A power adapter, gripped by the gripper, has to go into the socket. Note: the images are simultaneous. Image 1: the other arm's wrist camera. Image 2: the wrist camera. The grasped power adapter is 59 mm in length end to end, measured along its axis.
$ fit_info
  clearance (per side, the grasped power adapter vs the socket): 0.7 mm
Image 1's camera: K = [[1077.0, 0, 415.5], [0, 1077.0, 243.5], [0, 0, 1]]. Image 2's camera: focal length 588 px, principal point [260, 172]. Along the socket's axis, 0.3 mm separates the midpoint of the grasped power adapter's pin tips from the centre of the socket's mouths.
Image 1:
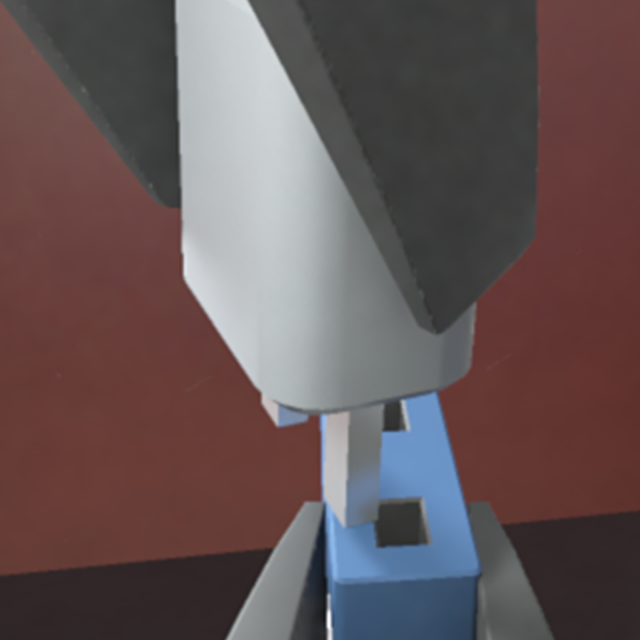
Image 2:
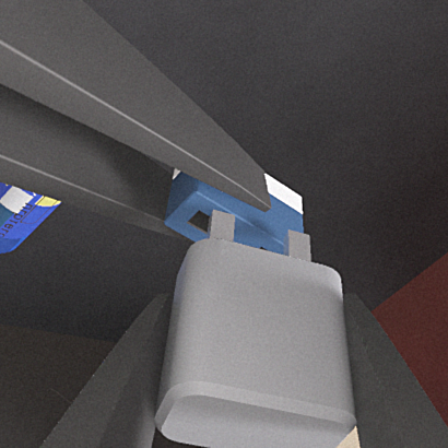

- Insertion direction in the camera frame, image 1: [-0.02, 0.91, 0.41]
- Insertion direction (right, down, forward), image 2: [0.01, -0.61, 0.79]
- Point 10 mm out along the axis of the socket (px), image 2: [234, 267]
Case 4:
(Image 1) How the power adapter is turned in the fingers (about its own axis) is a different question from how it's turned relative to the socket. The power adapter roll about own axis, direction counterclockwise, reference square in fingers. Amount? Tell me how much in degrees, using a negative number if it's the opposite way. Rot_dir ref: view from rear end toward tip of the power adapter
-20
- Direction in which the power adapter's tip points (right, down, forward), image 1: [-0.06, 0.92, 0.39]
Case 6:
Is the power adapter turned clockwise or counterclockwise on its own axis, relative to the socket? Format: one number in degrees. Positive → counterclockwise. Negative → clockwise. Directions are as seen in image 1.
19
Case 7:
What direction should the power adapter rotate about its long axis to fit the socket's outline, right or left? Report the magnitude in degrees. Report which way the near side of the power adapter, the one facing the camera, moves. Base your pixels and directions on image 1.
19° left
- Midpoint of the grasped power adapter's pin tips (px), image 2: [259, 225]
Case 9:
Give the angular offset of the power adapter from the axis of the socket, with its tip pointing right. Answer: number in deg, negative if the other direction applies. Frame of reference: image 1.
-2
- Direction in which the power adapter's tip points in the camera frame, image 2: [0.02, -0.65, 0.76]
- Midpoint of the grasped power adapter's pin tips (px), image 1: [314, 459]
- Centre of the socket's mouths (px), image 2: [236, 241]
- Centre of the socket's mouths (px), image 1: [391, 463]
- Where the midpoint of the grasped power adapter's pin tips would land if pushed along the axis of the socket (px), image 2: [259, 225]
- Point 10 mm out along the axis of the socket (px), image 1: [392, 393]
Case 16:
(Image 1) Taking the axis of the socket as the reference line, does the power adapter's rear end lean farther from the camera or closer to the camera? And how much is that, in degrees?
1° farther
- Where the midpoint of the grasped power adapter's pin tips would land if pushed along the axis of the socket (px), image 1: [315, 461]
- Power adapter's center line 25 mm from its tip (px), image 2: [257, 298]
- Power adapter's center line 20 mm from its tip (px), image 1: [318, 312]
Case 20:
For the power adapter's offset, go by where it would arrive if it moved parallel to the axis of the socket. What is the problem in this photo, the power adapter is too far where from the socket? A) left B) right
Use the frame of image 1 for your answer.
A
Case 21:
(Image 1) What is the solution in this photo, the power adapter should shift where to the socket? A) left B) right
B
